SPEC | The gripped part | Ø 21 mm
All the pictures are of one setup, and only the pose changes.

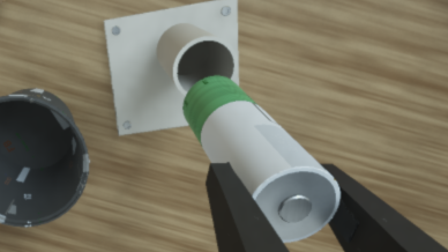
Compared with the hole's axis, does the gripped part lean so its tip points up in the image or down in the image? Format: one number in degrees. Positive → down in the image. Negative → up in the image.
-6
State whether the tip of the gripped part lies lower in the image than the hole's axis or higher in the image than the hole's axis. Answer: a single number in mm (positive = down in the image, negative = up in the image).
9.1
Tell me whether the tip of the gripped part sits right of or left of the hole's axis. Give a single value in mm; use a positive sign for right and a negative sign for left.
-0.4

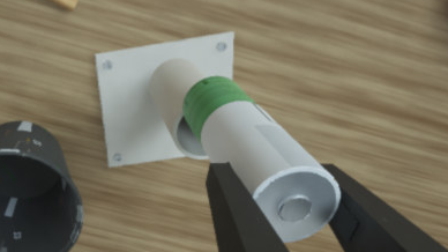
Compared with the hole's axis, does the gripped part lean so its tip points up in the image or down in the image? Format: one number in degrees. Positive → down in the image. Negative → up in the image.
0
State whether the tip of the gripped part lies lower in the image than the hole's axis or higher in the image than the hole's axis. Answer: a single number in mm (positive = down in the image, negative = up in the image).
-10.9

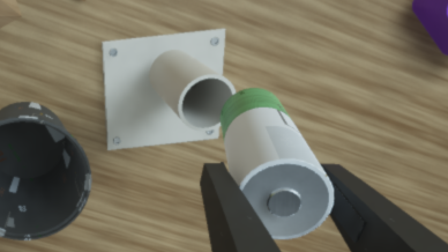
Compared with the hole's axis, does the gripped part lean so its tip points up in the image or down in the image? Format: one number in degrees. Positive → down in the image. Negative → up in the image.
1
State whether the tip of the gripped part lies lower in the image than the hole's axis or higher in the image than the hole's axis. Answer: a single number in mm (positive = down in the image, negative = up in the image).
-4.3
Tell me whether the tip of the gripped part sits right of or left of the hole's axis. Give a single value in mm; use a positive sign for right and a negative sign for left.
4.9

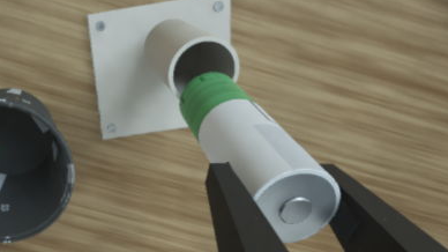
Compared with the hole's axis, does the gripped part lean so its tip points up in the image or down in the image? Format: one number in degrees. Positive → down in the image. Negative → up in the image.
-6
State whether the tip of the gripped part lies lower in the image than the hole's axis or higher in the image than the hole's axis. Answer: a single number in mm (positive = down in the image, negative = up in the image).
9.6
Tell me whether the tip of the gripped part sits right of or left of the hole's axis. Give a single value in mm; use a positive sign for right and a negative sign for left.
2.6
